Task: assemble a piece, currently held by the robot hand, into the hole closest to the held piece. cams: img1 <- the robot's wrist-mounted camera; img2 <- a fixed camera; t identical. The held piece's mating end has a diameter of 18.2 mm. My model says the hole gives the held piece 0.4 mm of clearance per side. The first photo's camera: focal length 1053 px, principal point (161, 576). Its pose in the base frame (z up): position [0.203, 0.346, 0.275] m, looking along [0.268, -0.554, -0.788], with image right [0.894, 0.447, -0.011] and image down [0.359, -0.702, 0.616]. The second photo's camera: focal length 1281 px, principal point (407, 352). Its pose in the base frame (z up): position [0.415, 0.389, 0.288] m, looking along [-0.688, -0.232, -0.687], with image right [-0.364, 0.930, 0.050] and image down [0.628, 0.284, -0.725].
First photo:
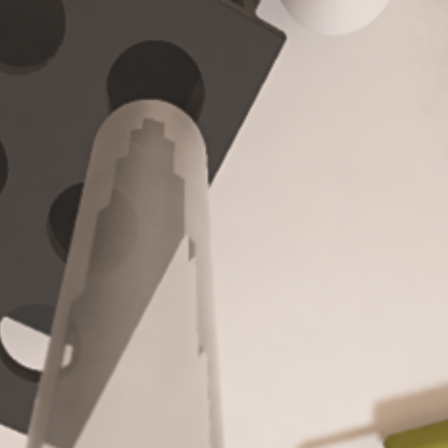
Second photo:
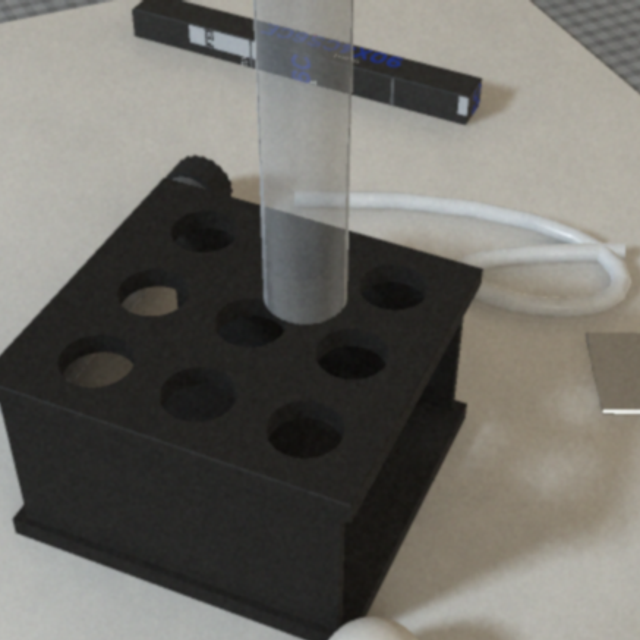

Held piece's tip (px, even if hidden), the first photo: (149, 158)
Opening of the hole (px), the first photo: (154, 94)
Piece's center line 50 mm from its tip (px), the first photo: (139, 282)
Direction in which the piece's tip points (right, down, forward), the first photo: [0.01, -0.62, 0.79]
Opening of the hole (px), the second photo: (305, 428)
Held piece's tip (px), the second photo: (305, 299)
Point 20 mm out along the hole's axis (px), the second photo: (304, 369)
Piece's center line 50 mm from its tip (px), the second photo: (304, 102)
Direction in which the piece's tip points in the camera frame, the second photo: [-0.05, 0.73, 0.68]
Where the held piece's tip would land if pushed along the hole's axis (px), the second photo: (306, 428)
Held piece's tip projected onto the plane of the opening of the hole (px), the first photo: (153, 93)
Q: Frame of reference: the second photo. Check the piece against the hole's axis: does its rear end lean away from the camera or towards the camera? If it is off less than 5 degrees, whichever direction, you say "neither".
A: neither
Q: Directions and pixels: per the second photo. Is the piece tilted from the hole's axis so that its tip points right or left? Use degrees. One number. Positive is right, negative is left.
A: 0.0
